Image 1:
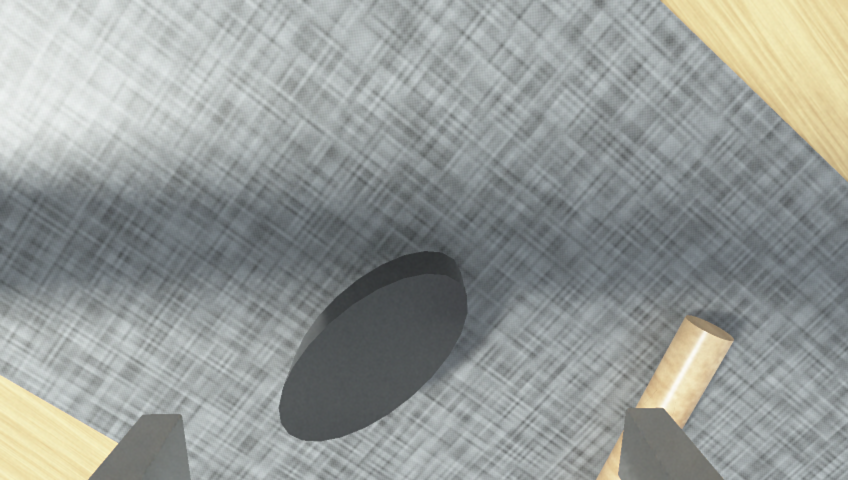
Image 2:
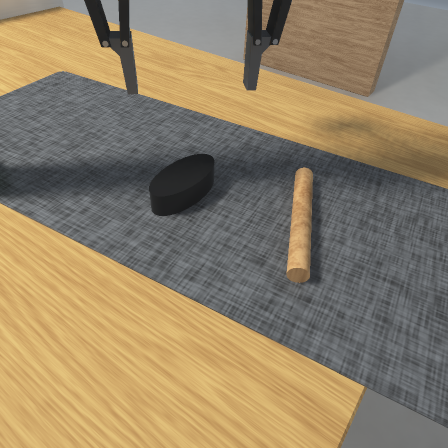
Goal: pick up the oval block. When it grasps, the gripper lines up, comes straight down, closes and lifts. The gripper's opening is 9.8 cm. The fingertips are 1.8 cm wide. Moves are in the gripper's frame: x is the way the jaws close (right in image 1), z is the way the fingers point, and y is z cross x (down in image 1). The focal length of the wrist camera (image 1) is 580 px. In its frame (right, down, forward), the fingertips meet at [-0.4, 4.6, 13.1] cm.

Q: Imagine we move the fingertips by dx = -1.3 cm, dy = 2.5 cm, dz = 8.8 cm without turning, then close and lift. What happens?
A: It's held firmly, and lifts cleanly.

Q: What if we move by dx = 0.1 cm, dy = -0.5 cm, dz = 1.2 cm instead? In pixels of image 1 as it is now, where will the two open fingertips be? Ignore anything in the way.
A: [208, 399] and [612, 394]

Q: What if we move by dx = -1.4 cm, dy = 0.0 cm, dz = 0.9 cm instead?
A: [141, 425] and [551, 419]

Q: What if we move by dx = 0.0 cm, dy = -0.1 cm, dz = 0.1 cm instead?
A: [188, 441] and [620, 435]

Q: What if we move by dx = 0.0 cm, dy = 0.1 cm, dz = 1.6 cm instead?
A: [210, 411] and [598, 406]

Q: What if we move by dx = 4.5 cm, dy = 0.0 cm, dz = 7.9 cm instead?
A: [394, 304] and [666, 302]

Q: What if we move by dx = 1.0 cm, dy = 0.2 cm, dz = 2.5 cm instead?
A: [261, 392] and [626, 388]
